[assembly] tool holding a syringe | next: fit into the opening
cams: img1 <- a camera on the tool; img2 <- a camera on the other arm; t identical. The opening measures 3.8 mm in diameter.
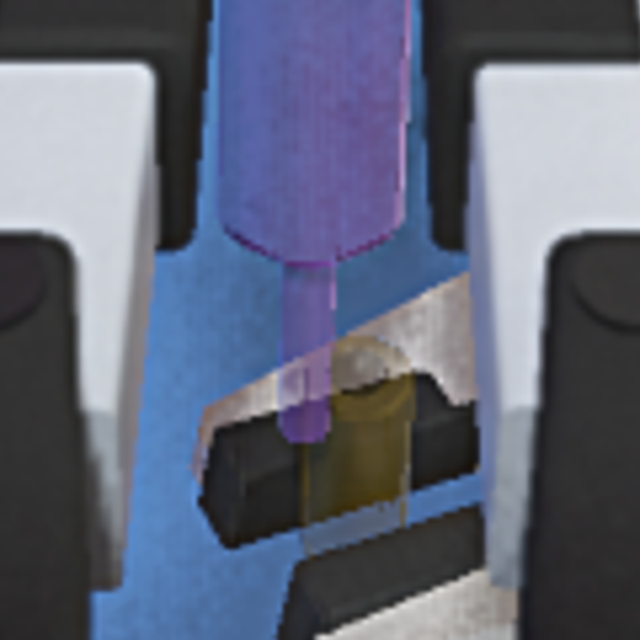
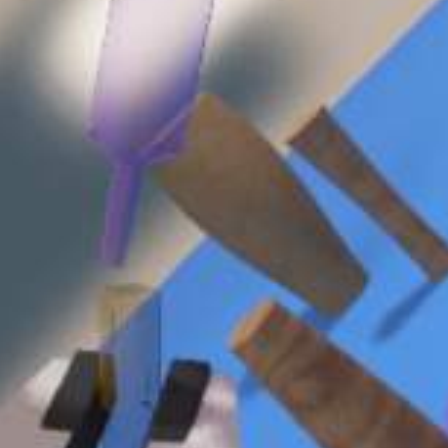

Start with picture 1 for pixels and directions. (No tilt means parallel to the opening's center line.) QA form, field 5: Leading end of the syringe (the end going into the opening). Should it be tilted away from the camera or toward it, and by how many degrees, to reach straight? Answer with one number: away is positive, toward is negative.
12°

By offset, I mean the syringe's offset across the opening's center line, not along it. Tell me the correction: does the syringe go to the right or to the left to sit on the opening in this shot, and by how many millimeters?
To the right, 3.3 millimeters

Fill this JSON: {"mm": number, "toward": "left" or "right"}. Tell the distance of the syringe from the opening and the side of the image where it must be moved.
{"mm": 3.3, "toward": "right"}

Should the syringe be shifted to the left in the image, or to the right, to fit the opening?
It should be shifted to the right.

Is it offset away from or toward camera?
Toward

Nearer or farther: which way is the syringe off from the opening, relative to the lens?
Nearer

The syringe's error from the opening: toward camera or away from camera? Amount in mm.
Toward camera, 5.6 mm.
